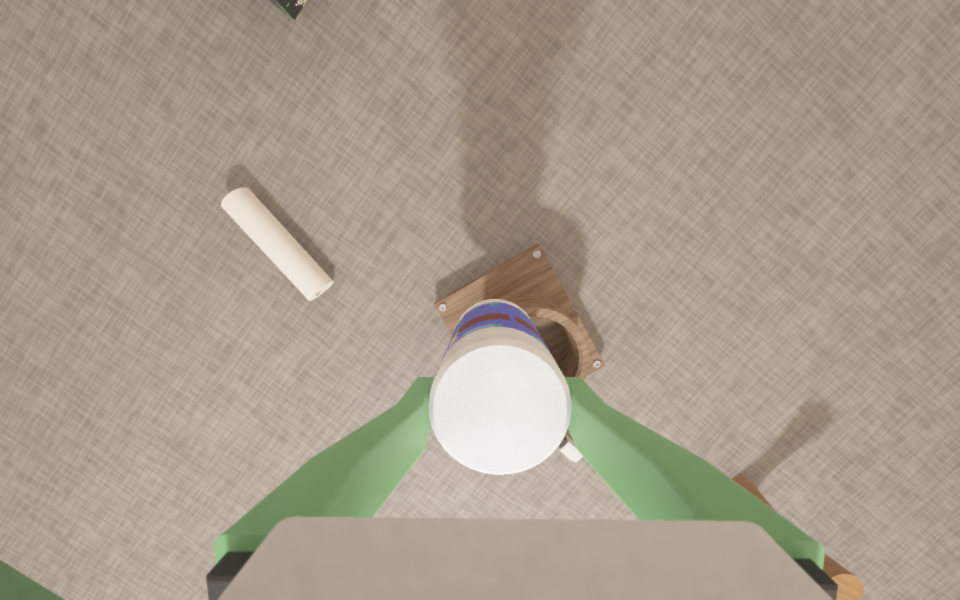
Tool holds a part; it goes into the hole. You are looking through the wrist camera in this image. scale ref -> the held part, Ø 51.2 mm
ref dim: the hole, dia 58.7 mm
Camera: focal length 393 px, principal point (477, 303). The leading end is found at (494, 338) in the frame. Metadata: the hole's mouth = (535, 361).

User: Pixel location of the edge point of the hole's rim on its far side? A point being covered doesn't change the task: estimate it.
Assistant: (545, 401)
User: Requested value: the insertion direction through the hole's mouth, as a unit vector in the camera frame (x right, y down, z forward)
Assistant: [0.02, -0.17, 0.99]
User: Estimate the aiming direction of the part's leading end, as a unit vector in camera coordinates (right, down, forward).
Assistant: [0.03, -0.14, 0.99]
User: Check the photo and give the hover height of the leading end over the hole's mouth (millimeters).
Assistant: 7.7 mm
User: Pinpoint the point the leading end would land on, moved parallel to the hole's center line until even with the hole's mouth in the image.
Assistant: (494, 335)
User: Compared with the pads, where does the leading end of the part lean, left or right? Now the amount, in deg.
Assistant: 0°
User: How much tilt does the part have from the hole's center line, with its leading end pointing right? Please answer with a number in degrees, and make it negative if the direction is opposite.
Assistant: 0
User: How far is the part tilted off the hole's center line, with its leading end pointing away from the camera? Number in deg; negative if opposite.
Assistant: 2
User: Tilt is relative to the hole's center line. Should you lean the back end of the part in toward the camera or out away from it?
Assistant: away
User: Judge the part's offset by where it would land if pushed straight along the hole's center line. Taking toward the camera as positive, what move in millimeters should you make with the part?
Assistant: -23.6 mm
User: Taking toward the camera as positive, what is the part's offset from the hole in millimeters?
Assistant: 23.6 mm
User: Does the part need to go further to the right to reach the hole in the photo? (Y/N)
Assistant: Y
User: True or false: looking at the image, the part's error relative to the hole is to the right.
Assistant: False
